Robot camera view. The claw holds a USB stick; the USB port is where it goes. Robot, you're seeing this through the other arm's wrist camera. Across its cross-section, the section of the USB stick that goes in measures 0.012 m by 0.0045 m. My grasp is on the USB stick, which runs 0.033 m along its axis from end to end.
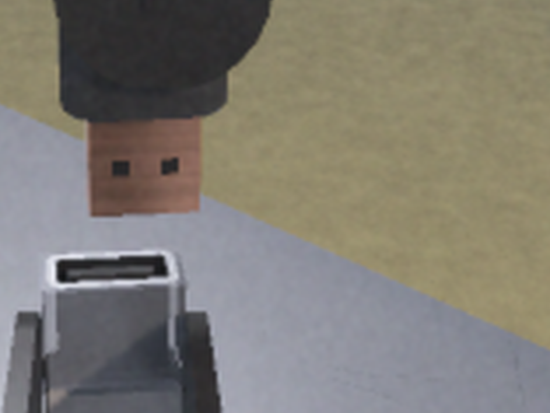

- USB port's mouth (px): (111, 269)
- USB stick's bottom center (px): (142, 206)
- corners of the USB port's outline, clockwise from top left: (54, 259), (164, 254), (170, 278), (56, 284)
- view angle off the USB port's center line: 58°
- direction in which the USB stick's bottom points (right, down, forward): [0.01, 0.93, 0.36]
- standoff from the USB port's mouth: 8.0 mm
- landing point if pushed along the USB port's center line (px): (142, 269)
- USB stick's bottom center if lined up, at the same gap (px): (111, 206)
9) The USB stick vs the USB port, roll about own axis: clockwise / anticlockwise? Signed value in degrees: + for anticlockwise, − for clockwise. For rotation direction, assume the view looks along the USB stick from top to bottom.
1
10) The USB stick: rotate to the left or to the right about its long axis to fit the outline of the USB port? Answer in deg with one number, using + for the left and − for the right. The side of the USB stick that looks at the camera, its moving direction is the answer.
1
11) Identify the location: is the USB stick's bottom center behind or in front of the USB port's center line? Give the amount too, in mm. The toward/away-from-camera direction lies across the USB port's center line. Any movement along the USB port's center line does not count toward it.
0.1 mm in front
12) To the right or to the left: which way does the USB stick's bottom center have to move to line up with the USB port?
left
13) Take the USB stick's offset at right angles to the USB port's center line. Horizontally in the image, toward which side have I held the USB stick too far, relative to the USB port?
The right.
